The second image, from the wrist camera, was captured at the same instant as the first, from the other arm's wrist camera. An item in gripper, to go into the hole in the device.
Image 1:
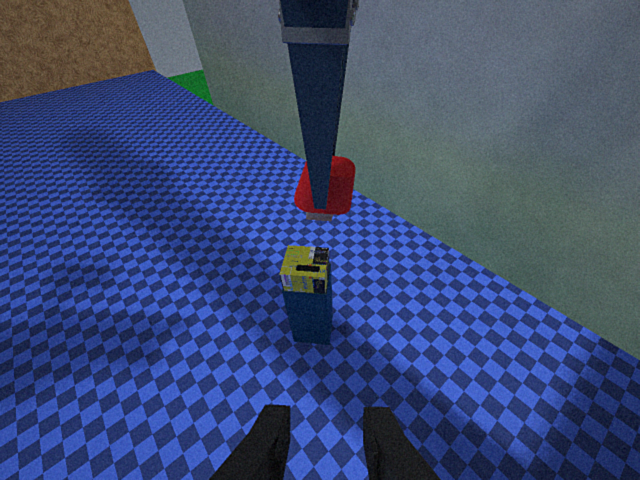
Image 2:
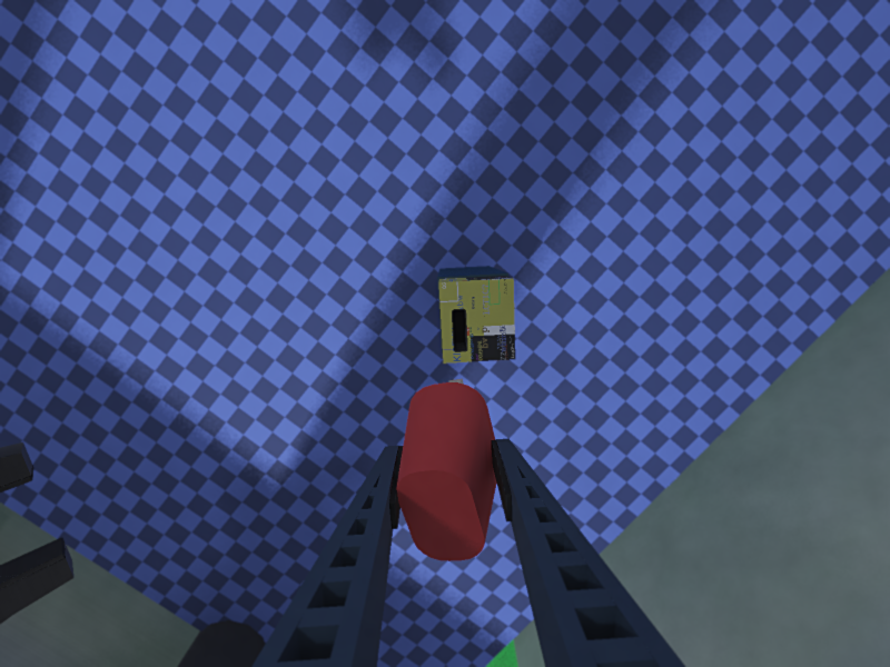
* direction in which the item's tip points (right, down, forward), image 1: [-0.16, 0.57, 0.80]
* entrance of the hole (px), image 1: (307, 268)
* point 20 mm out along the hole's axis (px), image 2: (461, 338)
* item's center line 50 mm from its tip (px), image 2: (443, 503)

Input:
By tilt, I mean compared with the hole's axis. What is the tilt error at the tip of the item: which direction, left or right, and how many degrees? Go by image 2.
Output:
Right, 8°

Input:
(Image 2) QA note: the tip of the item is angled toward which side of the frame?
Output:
Right
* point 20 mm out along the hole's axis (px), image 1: (306, 254)

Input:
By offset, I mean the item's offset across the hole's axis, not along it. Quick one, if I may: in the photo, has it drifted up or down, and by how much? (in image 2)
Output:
Down, 14.6 mm

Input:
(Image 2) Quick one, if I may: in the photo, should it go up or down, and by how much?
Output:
Up, 14.6 mm
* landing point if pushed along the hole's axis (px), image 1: (322, 271)
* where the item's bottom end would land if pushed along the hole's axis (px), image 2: (457, 357)
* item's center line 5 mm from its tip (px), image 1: (319, 214)

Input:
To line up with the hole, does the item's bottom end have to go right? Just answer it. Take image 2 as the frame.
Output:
yes

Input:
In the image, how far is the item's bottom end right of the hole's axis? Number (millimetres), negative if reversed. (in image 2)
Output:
-1.4
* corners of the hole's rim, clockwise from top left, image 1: (297, 264), (319, 266), (319, 272), (295, 270)

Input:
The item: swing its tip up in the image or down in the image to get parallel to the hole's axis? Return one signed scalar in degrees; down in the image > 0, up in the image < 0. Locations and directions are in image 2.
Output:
13

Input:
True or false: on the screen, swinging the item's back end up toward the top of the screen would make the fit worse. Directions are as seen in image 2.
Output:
False
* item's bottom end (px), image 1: (318, 218)

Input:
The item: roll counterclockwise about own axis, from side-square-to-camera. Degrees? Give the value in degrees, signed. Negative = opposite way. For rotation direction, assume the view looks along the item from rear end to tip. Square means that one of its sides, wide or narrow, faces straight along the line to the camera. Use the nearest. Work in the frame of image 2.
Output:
21
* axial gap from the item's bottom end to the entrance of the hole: 67.1 mm
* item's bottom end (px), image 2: (461, 401)

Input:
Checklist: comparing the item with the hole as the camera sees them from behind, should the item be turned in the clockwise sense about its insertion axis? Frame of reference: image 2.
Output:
Yes
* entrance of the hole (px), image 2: (459, 330)

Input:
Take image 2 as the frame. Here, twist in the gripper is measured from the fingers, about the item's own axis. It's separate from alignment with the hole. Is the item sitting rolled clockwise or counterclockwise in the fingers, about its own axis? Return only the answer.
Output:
counterclockwise

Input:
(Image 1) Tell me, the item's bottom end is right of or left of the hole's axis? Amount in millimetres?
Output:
right, 13.7 mm

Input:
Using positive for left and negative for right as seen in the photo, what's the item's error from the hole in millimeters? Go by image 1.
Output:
-13.7 mm
